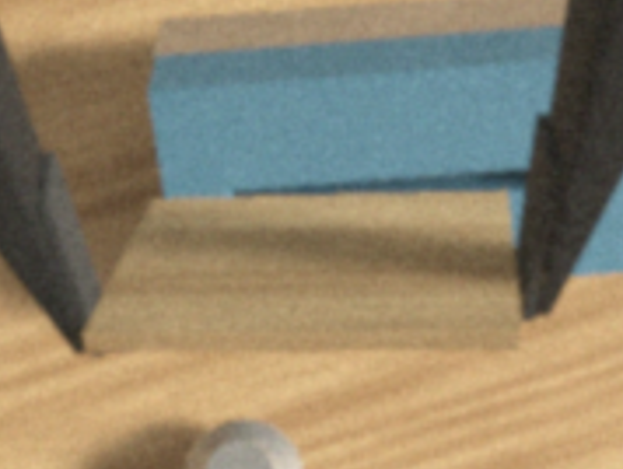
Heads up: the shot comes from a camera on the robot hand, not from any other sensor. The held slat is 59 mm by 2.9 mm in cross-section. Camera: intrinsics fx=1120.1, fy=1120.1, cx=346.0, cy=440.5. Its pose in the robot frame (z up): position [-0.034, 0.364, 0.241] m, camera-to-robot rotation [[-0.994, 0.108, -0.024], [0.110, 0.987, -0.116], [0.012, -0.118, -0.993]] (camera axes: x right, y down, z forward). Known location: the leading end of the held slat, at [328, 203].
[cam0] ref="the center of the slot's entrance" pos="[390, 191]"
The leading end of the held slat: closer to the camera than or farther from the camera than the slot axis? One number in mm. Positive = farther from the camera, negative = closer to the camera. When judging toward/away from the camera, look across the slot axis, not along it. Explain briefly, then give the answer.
Leading end at [328, 203], slot at [390, 191]
Gap along the axis ≈ 24.7 mm
Pushed straight in, it lands at [321, 148]
Its miss has a component of 55.7 px closer to the camera
Scale that way ≈ 5.09 px/mm
Offset = 55.7 / 5.09 = 10.9 mm
=> -10.9
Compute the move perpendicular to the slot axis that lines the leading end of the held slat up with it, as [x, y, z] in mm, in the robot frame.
[-12.3, 7.3, -6.4]
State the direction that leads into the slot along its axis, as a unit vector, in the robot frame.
[-0.02, -0.68, -0.74]
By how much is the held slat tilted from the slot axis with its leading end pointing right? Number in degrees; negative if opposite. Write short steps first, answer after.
Leading end at [328, 203]
30 mm back along its center line: [310, 289]
If it were straight, that would be at [339, 288]
The difference has a component of 28.6 px left
At about 6.92 px/mm, that's 28.6 / 6.92 = 4.1 mm
Its rear end leans asin(4.1 / 30) = 8° that way, so its leading end points right
=> +8
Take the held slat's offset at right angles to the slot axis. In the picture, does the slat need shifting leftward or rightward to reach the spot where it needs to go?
It needs shifting rightward.
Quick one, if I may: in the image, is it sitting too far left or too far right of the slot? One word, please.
left
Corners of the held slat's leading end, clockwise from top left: [152, 198], [507, 190], [507, 207], [155, 214]
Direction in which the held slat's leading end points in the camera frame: [0.07, -0.59, 0.81]
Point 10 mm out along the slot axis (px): [395, 213]
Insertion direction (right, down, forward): [-0.07, -0.58, 0.81]
